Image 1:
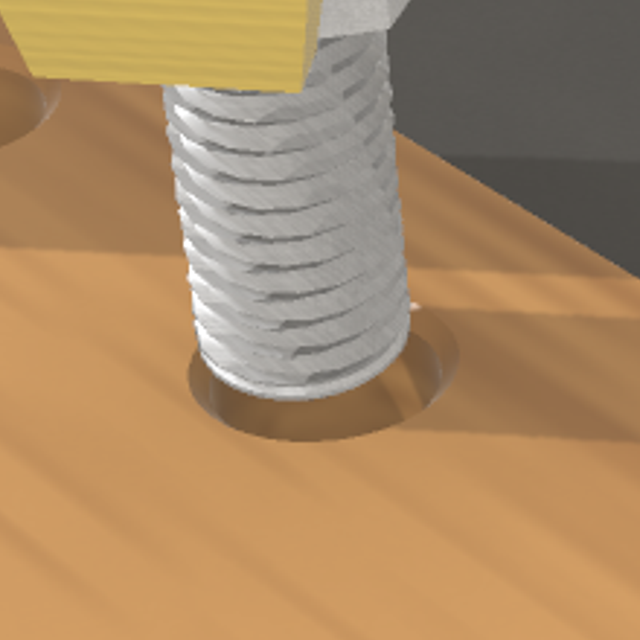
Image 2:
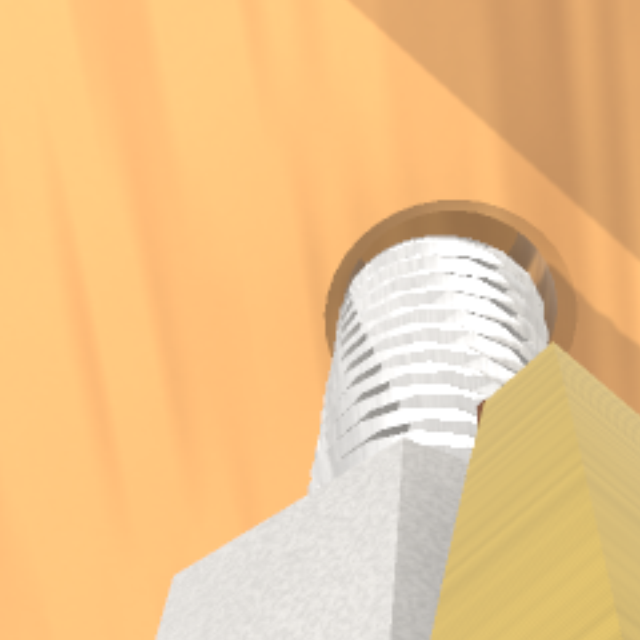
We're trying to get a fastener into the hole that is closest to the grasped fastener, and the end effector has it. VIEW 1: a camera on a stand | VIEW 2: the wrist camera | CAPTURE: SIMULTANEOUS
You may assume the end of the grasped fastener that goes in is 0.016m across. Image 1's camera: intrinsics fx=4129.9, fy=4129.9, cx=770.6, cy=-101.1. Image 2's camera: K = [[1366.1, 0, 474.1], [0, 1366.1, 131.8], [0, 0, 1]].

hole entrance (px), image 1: [324, 363]
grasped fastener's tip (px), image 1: [304, 334]
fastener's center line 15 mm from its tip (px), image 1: [286, 171]
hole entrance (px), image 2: [451, 318]
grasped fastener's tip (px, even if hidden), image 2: [441, 323]
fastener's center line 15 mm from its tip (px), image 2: [439, 439]
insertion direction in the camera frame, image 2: [-0.08, -0.29, 0.95]
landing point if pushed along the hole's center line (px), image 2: [439, 309]
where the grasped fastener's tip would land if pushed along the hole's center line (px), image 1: [307, 363]

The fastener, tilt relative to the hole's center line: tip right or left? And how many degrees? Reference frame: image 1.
1.1 degrees right

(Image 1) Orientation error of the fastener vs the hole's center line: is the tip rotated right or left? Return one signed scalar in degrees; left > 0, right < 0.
-1.1

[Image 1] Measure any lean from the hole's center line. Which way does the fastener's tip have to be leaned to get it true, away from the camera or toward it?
Toward

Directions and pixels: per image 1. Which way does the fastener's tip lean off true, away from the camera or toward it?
Away

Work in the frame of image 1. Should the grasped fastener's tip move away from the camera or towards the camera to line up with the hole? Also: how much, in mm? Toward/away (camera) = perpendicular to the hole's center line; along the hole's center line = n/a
0.3 mm towards

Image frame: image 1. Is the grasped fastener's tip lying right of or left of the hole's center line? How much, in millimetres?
1.2 mm left
